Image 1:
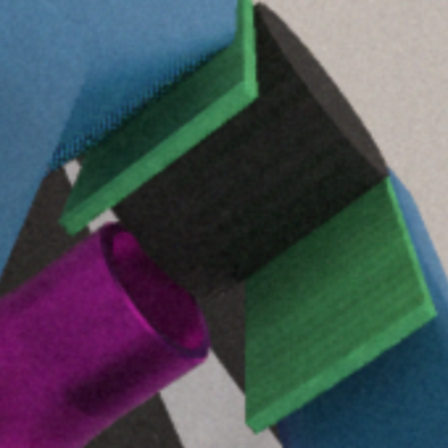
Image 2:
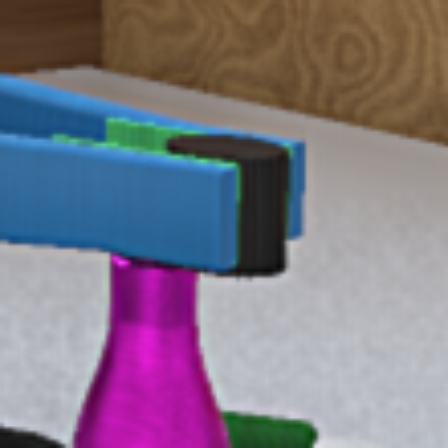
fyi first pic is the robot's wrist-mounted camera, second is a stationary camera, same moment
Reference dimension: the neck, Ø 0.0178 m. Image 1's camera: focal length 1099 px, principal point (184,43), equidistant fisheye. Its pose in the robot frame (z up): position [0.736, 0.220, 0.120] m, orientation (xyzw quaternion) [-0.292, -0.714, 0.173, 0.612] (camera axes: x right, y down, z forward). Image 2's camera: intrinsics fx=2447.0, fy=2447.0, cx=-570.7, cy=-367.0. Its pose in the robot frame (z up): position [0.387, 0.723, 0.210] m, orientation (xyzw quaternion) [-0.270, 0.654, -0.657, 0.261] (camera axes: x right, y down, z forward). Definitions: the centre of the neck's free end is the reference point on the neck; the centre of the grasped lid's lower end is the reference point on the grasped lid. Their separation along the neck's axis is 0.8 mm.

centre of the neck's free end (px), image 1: (158,289)
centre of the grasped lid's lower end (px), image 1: (157,212)
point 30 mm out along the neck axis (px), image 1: (394,118)
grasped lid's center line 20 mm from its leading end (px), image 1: (295,109)
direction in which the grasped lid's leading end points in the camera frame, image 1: [-0.77, 0.60, 0.19]
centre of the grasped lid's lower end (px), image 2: (224,262)
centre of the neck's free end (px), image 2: (154,257)
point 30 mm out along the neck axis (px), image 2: (155,113)
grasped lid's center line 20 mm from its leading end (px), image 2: (226,165)
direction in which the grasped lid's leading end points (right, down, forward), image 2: [-0.01, 1.00, 0.00]
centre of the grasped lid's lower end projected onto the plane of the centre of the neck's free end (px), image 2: (224,266)
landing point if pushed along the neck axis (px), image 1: (151,216)
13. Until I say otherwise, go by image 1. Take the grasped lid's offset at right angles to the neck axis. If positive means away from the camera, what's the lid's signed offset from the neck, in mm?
+12.6 mm
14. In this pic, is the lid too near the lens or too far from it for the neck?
Too far
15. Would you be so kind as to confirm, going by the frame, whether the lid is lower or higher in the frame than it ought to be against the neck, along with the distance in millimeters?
Higher, 6.9 mm
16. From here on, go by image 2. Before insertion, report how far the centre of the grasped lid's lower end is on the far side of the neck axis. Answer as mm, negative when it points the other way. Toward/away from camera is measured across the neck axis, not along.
-3.0
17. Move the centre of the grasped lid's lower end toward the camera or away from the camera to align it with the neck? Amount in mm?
away, 3.0 mm
